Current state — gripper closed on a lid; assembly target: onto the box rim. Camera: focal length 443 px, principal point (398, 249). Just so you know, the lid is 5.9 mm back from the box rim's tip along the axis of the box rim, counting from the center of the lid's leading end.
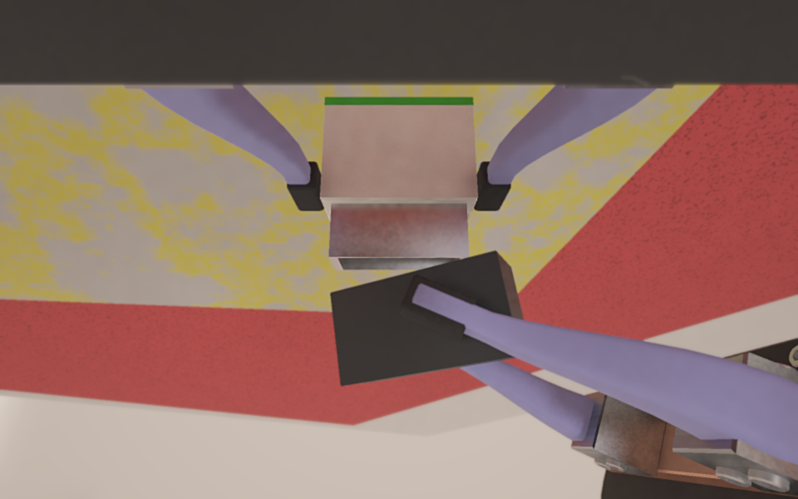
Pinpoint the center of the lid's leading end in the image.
(422, 278)
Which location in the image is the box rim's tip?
(399, 264)
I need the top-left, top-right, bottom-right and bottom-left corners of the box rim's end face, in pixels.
(328, 257), (469, 257), (461, 270), (336, 270)
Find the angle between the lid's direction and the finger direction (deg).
57
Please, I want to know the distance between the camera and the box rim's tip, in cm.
12.4 cm
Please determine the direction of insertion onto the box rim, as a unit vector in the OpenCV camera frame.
[0.00, -0.96, 0.29]
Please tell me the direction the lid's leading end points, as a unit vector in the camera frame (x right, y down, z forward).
[-0.16, -0.94, 0.29]
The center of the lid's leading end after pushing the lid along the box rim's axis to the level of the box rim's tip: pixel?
(421, 257)
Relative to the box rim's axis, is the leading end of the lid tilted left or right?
left
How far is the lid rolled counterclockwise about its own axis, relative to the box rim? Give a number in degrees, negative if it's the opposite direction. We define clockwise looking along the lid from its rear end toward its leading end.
23
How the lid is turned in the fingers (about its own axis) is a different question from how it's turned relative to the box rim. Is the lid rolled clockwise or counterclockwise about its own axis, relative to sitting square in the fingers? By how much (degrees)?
24° counterclockwise
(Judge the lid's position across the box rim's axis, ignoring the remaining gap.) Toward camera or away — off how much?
7.0 mm toward the camera.
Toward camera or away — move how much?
7.0 mm away from the camera.
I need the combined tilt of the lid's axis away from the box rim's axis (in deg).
9
